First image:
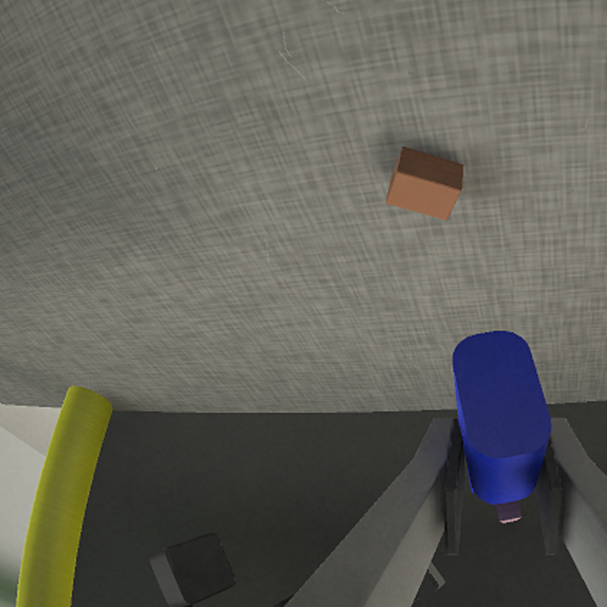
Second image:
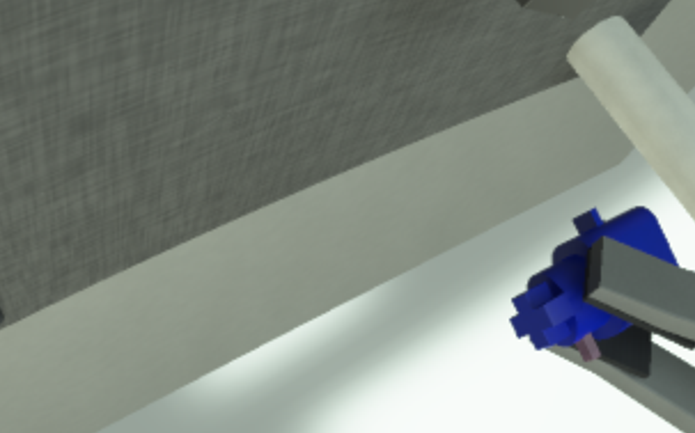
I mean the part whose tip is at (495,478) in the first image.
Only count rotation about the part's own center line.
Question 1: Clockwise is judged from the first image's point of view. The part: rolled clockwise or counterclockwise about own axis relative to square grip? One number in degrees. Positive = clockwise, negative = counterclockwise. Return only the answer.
-12

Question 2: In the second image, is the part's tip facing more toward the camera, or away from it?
Toward
